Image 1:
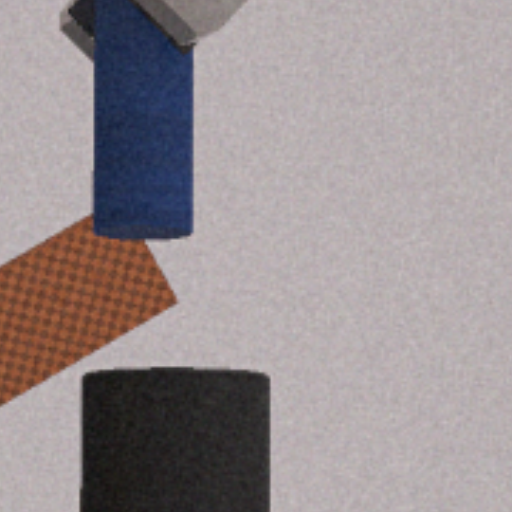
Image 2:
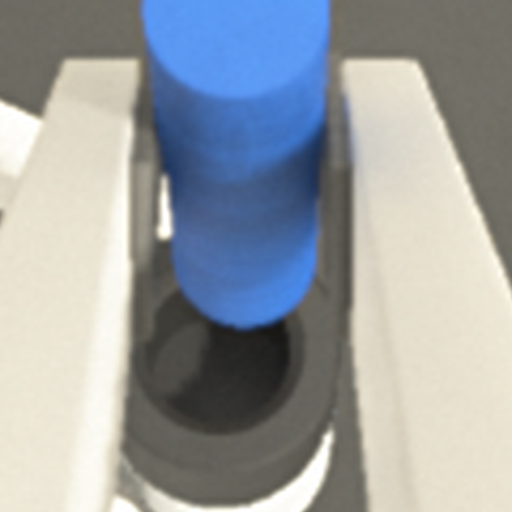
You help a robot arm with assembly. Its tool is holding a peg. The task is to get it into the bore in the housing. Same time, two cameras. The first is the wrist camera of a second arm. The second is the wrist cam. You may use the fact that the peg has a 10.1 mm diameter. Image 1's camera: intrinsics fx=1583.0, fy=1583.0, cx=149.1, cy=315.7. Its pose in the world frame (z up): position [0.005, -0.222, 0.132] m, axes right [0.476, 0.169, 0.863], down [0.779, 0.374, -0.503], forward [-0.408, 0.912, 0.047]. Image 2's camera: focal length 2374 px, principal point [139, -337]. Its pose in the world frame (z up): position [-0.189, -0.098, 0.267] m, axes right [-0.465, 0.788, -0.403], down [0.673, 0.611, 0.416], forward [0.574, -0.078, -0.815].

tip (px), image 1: [142, 233]
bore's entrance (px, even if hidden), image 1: [175, 374]
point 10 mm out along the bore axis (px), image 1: [176, 274]
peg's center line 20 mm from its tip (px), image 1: [144, 39]
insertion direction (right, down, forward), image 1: [0.00, 0.99, -0.11]
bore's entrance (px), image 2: [217, 345]
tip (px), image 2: [244, 254]
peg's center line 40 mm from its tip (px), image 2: [237, 50]
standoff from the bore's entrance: 14.3 mm
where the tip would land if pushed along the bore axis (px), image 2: [244, 308]
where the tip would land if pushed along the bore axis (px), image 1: [141, 374]

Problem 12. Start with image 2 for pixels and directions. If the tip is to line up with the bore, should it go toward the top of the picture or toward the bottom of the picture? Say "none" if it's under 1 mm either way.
down

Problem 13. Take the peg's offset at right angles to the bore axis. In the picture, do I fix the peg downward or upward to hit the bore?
Fix it downward in the picture.

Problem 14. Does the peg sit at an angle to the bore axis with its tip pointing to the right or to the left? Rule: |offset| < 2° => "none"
none

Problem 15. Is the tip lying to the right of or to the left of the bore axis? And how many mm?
right, 2.1 mm

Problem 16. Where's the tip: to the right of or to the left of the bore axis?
right
